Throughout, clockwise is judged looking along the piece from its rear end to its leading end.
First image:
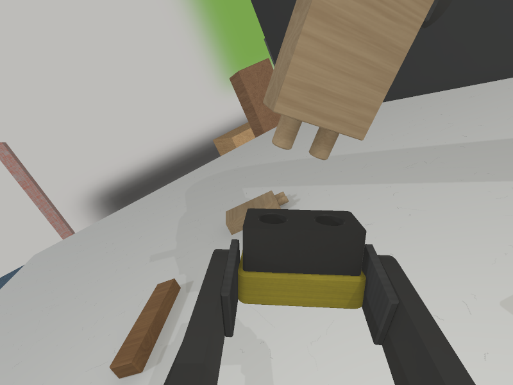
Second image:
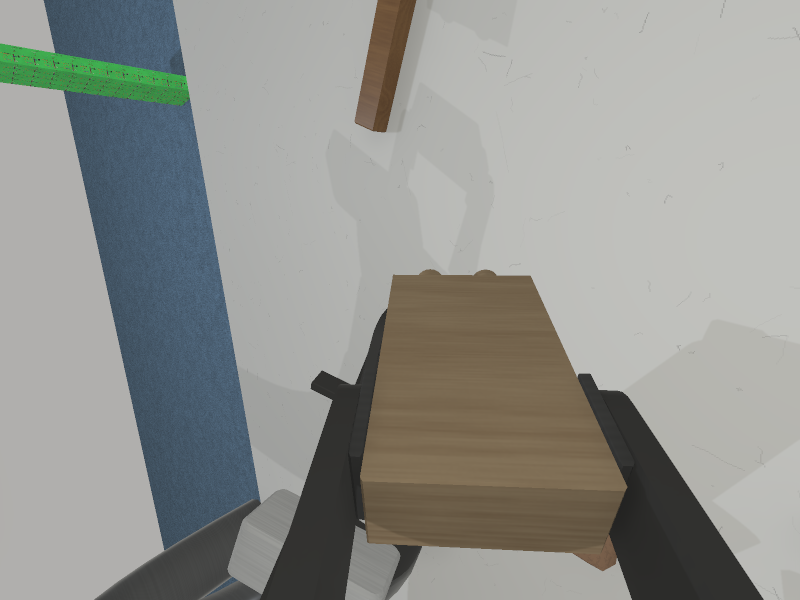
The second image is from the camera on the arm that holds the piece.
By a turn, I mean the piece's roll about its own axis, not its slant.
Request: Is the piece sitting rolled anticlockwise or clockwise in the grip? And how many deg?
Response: 0 deg
